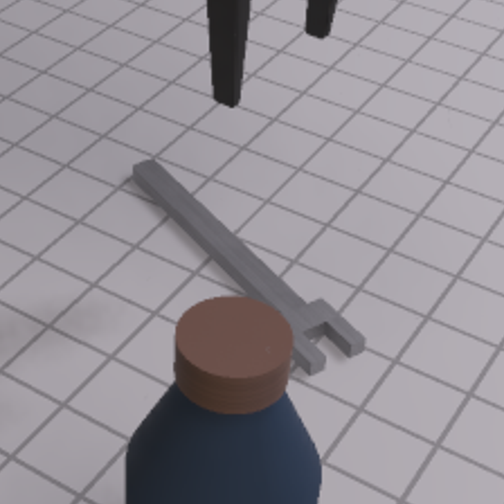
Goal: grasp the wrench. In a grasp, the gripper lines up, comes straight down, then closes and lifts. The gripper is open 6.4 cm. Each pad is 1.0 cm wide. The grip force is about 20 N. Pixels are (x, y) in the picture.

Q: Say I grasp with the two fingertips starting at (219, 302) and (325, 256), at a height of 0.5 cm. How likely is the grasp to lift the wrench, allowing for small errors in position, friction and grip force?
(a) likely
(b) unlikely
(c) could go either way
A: a
